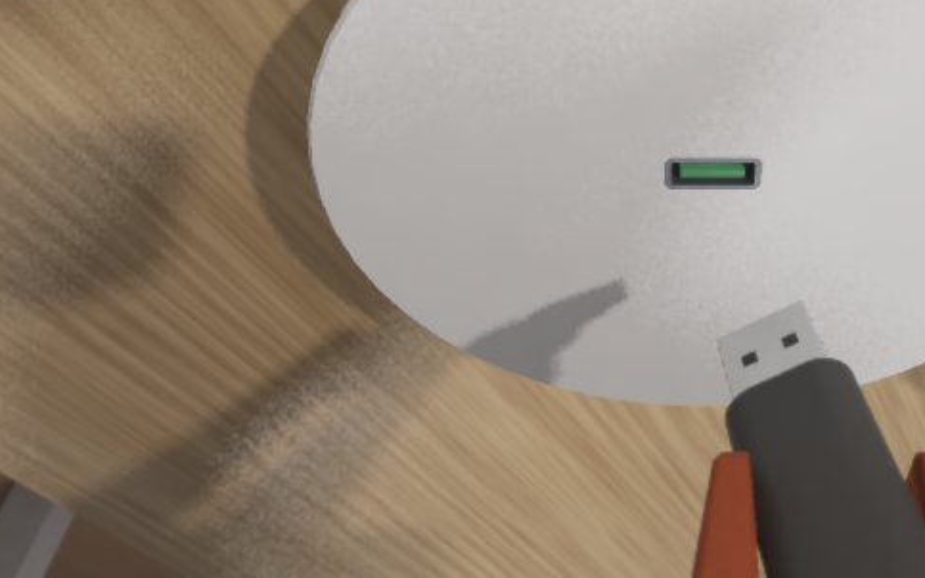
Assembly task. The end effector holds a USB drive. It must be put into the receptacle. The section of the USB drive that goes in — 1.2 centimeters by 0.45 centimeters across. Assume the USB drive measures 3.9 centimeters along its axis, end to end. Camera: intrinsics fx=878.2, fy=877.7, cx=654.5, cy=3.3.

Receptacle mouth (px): (713, 173)
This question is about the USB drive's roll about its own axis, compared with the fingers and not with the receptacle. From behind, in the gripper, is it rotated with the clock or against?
against
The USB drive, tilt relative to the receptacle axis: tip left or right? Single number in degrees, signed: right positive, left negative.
-9
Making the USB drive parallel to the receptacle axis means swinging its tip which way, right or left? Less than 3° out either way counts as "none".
Right
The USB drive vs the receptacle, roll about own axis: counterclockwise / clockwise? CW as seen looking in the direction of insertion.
Counterclockwise
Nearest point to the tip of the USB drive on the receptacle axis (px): (723, 327)
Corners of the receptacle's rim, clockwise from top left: (671, 162), (756, 162), (753, 185), (670, 185)
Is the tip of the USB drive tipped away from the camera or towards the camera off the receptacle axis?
Away
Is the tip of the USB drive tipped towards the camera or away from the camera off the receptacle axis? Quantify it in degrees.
Away, 17°
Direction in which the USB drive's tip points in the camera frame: [-0.13, -0.32, 0.94]
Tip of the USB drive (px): (764, 331)
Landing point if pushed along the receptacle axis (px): (747, 177)
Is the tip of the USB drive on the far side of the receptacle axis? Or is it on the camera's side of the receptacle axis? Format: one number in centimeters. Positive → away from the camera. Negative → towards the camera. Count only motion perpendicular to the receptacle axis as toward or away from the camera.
+0.1
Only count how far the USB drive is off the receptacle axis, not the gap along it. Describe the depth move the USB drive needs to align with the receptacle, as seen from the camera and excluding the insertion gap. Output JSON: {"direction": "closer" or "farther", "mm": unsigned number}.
{"direction": "closer", "mm": 1}
